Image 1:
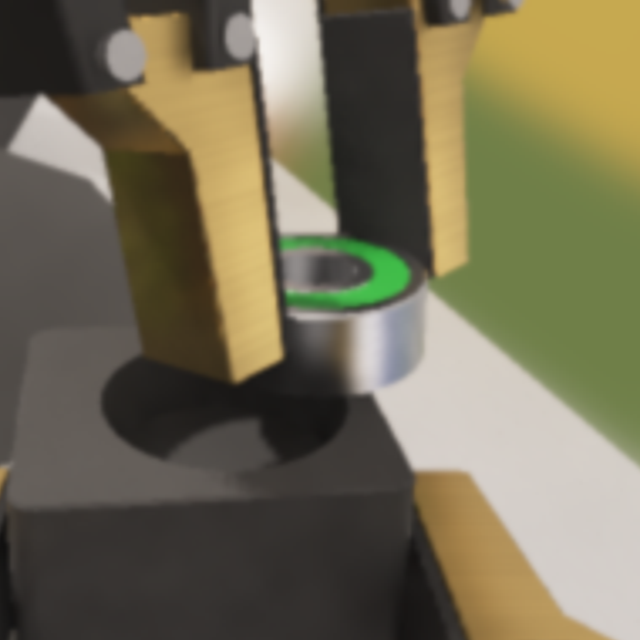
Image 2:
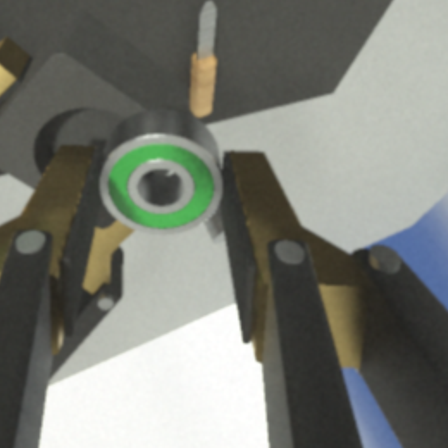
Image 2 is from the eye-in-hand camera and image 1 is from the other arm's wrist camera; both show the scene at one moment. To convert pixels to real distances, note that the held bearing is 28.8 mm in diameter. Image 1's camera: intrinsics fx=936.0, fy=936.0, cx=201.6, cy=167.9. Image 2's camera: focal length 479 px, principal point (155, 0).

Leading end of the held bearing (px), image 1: (313, 341)
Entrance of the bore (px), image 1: (223, 396)
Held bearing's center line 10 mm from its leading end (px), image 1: (314, 271)
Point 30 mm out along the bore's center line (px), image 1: (229, 157)
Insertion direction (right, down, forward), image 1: [-0.01, 0.96, 0.30]
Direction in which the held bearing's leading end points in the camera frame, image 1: [0.02, 0.96, 0.28]
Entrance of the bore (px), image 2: (91, 156)
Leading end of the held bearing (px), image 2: (161, 158)
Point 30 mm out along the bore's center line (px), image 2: (68, 262)
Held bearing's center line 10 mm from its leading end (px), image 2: (160, 186)
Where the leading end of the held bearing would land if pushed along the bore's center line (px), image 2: (161, 156)
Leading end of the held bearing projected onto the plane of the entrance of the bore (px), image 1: (312, 346)

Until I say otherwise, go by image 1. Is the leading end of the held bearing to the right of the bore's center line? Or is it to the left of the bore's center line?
Right

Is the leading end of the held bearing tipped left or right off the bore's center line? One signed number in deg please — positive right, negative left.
1.9

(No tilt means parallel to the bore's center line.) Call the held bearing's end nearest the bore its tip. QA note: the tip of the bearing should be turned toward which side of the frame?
Left

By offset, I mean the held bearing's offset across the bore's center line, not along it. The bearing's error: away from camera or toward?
Away from the camera.

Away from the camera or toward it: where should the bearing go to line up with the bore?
Toward it

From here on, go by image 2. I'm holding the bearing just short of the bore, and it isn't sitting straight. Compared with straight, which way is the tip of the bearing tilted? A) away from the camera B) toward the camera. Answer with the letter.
A

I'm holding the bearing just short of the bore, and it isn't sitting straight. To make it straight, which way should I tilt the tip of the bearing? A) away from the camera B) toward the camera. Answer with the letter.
B
